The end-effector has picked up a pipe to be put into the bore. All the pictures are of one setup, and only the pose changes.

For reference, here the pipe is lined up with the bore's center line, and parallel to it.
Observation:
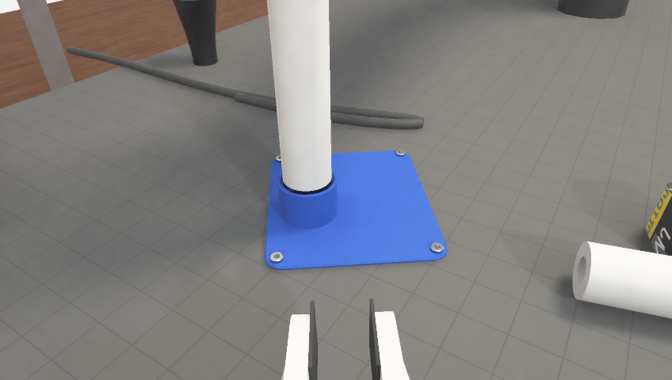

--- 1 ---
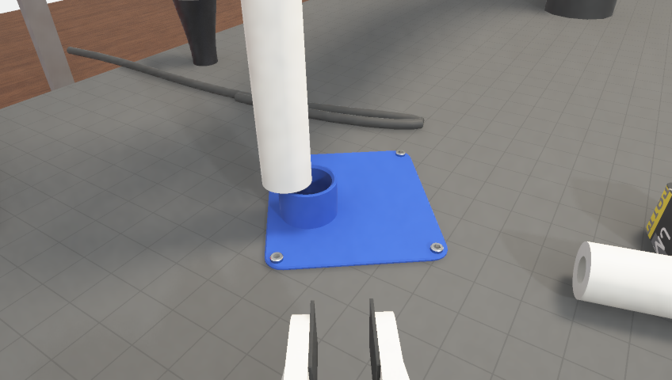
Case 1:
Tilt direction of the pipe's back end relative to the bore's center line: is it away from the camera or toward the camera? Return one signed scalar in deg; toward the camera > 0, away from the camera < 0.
-5
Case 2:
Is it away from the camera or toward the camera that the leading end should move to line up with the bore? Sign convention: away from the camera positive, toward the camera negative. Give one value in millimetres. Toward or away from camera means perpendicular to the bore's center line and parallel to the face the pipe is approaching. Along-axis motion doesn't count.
2
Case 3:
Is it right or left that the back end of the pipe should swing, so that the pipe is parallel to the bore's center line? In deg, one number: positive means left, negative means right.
0
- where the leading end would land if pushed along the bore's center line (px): (287, 182)

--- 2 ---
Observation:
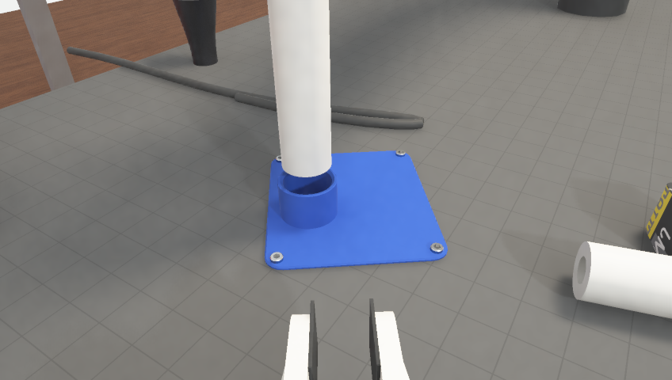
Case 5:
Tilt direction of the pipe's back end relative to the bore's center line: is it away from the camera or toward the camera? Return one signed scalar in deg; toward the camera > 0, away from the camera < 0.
0
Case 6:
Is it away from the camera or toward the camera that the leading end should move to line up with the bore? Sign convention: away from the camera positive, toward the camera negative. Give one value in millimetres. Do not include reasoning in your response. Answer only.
0
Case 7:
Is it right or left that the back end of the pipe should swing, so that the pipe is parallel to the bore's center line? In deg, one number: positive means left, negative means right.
0
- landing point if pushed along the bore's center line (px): (307, 178)

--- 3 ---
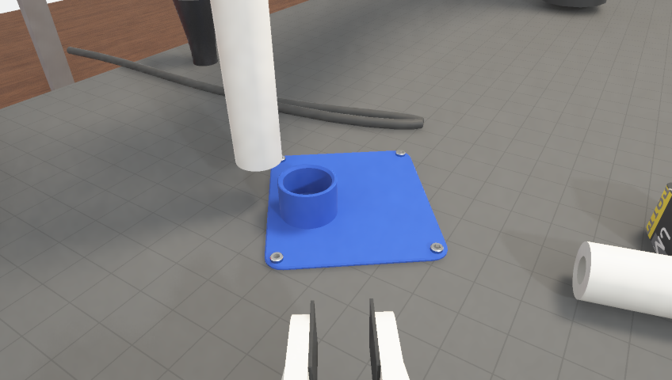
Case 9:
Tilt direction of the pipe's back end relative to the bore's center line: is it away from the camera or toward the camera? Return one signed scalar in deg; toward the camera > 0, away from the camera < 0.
0
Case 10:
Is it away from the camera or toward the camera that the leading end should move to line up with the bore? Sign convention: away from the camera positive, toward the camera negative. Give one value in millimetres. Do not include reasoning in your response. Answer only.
-18
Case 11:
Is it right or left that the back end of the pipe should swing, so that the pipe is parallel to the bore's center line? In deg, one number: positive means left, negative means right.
0
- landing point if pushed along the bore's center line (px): (259, 162)

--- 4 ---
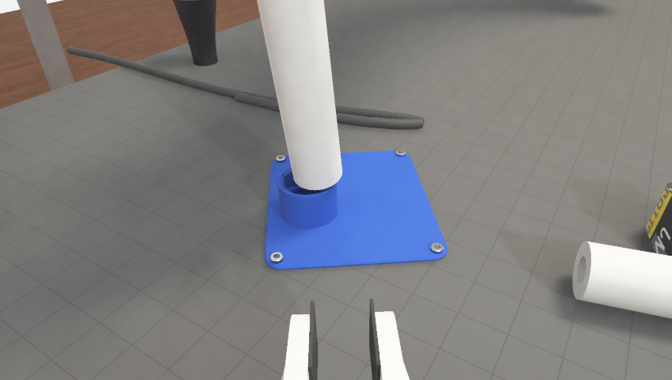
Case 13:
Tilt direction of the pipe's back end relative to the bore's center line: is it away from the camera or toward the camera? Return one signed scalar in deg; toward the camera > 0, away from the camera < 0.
8
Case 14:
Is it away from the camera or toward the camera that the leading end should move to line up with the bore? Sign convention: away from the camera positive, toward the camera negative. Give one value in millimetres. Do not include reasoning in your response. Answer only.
1
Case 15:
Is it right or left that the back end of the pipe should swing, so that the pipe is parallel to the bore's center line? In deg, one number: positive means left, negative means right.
-5
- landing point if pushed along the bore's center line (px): (318, 179)

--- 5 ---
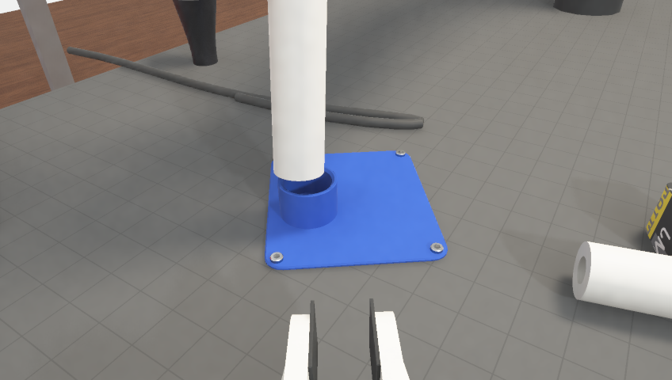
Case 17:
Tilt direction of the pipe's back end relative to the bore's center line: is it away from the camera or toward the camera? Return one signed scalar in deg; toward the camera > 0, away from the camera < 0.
-9
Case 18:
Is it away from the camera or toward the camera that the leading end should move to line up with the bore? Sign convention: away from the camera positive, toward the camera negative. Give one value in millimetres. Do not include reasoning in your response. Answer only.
4
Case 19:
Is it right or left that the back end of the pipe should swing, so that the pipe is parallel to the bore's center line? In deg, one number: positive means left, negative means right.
3
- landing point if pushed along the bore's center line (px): (299, 183)

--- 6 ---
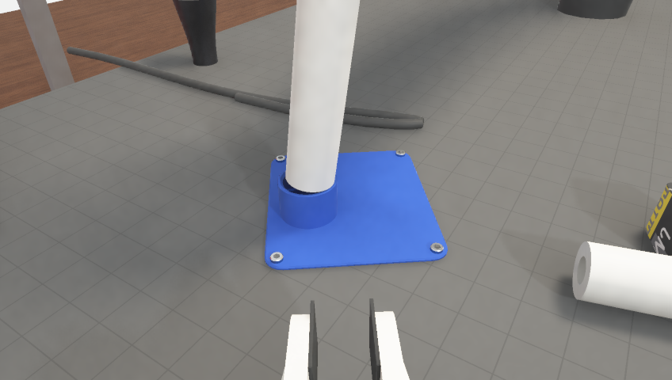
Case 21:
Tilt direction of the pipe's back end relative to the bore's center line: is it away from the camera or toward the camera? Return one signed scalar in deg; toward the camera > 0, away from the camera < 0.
2
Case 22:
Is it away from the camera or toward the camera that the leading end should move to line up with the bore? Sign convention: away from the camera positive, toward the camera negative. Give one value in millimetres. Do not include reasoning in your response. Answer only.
1
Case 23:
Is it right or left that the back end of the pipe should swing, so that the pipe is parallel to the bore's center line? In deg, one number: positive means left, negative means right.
7
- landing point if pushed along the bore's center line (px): (310, 180)

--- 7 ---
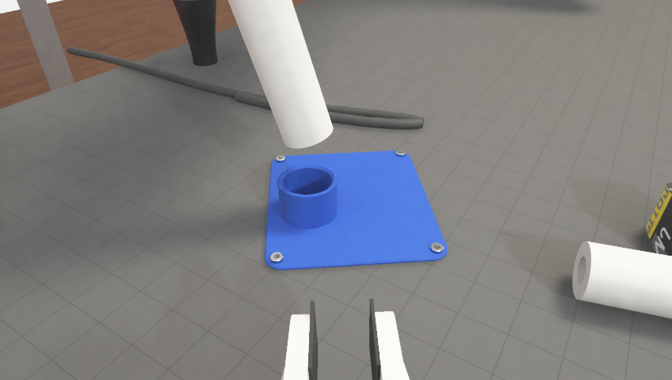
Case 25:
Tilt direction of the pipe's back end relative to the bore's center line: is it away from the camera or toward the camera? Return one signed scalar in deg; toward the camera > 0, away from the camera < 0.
-2
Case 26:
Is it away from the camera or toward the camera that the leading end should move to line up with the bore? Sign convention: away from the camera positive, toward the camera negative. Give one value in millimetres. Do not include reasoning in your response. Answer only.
-4
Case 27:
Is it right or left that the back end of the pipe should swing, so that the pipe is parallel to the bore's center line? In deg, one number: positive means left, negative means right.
-16
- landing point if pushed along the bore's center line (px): (310, 174)
